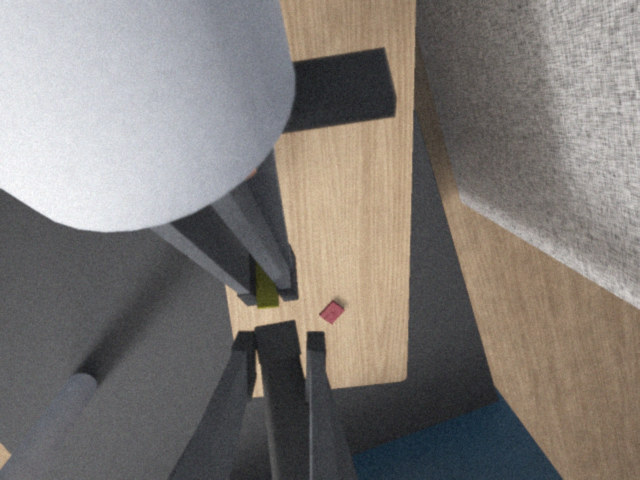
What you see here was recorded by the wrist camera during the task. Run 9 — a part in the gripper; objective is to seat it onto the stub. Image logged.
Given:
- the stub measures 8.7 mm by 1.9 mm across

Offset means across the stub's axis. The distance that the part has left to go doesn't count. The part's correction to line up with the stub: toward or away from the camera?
Away
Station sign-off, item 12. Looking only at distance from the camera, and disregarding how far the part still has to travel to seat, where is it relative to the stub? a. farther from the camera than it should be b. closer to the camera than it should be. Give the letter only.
b
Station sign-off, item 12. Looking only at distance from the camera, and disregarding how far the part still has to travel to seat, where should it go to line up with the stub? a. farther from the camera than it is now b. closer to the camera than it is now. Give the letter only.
a
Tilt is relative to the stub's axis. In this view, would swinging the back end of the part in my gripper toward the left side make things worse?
No
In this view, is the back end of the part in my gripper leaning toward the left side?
No
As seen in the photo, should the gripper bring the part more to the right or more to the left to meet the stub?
It should bring it more to the left.
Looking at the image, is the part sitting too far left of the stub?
No
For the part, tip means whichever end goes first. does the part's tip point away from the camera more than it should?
no
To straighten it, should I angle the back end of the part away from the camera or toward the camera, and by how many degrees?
Toward the camera, 8 degrees
